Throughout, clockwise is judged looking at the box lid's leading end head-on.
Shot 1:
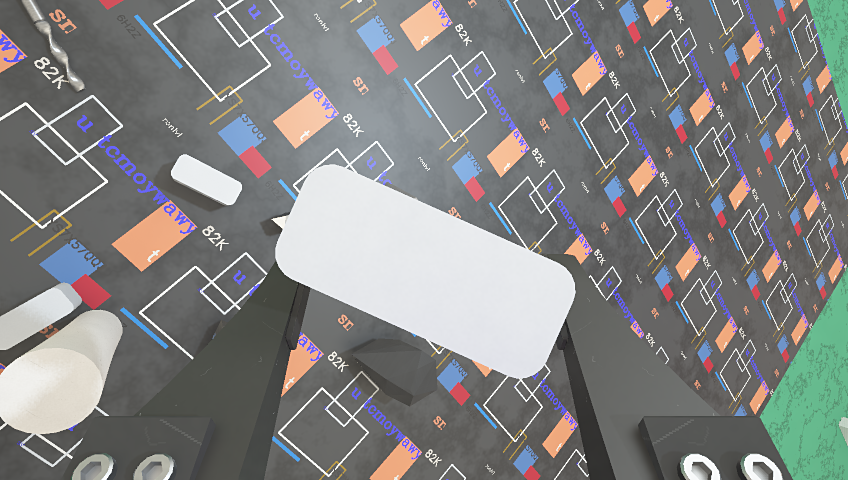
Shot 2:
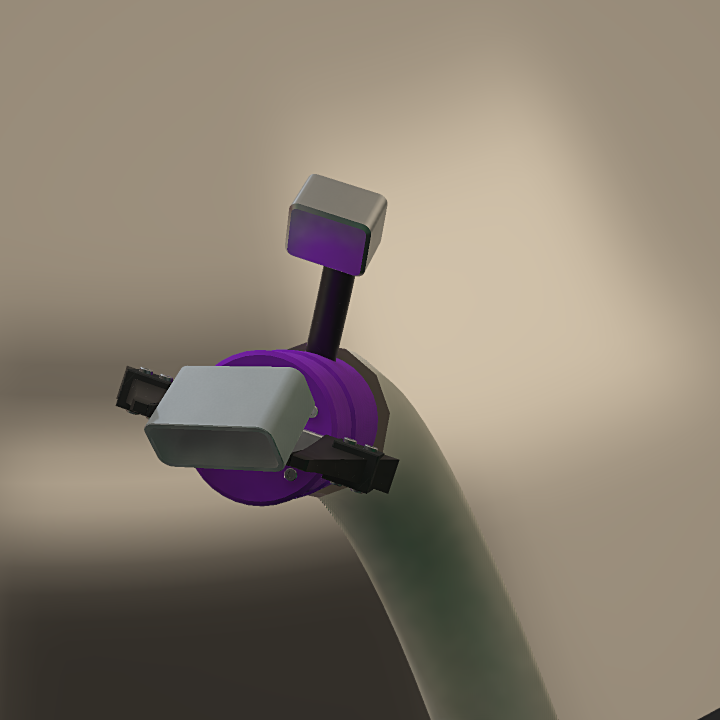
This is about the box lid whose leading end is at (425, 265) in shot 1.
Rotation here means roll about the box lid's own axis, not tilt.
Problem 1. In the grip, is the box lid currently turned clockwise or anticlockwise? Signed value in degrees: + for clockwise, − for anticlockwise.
-24
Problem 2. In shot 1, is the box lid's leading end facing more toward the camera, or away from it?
away
